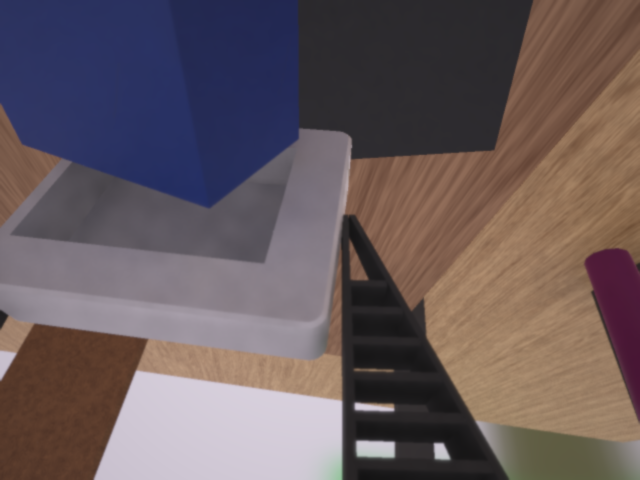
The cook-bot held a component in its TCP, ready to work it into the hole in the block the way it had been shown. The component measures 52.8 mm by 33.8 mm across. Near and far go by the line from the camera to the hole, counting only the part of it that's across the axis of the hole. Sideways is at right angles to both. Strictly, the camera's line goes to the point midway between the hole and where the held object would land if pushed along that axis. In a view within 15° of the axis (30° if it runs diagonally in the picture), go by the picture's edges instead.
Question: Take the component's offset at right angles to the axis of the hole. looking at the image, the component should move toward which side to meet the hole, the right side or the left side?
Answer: the left side

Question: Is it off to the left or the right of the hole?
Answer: right

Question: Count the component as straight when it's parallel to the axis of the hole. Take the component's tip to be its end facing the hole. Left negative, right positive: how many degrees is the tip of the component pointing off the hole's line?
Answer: -7°

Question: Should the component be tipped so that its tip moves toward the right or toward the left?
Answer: Its tip should move toward the right.

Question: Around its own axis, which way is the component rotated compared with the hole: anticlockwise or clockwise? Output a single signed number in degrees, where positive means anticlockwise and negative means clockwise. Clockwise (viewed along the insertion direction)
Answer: -18

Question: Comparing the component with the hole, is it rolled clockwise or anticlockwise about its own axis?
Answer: Clockwise

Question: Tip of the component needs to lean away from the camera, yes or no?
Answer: Yes

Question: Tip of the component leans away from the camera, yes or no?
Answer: No

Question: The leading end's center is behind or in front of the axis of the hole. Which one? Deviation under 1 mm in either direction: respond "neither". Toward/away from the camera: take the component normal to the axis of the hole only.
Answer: Behind
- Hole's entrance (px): [167, 187]
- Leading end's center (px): [166, 143]
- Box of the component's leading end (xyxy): [22, 101, 298, 210]
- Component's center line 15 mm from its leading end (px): [149, 76]
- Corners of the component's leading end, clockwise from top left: [22, 146], [139, 101], [298, 140], [209, 210]
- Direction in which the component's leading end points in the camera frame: [-0.03, 0.77, 0.64]
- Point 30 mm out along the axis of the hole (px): [111, 62]
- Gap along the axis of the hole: 7.6 mm
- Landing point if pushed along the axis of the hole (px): [176, 168]
